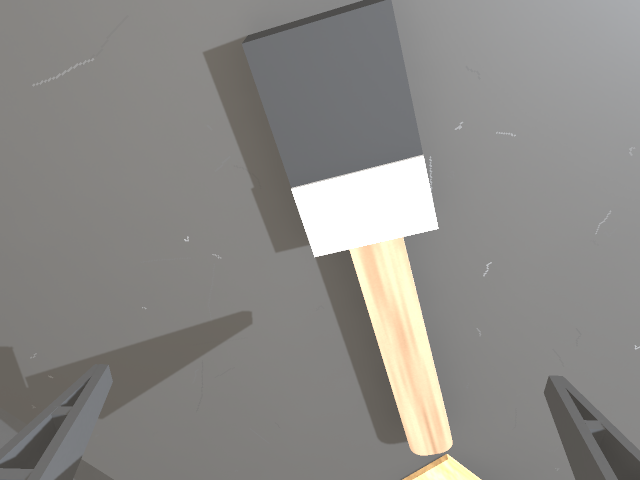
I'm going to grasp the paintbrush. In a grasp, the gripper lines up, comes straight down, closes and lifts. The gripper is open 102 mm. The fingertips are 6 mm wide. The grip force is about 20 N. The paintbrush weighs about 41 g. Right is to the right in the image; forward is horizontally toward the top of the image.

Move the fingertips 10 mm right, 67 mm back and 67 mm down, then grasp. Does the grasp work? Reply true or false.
true

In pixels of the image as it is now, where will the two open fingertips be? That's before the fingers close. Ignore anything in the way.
(226, 376) and (480, 383)

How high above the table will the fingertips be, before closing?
6 mm

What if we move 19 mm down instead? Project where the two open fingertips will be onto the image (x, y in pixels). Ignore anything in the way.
(135, 322) and (522, 331)
